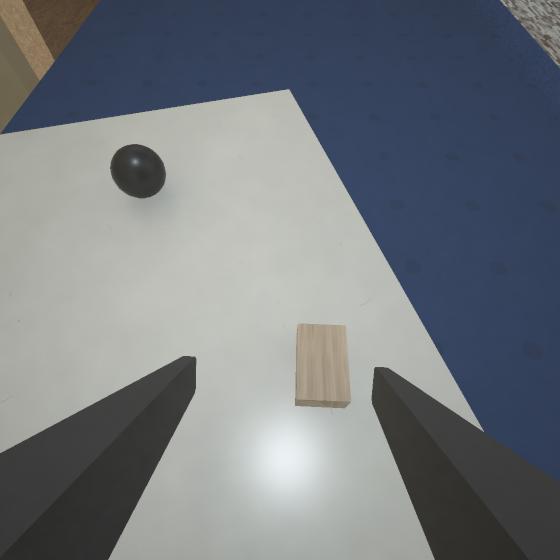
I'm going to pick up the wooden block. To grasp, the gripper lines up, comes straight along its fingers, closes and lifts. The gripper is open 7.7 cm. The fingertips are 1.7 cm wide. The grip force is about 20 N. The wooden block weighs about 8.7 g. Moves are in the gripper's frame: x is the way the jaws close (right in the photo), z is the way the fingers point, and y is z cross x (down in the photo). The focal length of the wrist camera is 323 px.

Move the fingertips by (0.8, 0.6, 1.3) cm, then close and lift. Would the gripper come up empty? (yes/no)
no

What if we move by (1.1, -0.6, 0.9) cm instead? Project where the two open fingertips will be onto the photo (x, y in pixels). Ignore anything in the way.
(224, 353) and (392, 363)

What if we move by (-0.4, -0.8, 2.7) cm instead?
(204, 335) and (353, 343)

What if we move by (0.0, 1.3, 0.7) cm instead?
(200, 393) and (366, 403)

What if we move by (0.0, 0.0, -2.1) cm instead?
(179, 397) and (387, 410)

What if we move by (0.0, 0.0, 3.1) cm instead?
(212, 348) and (358, 356)
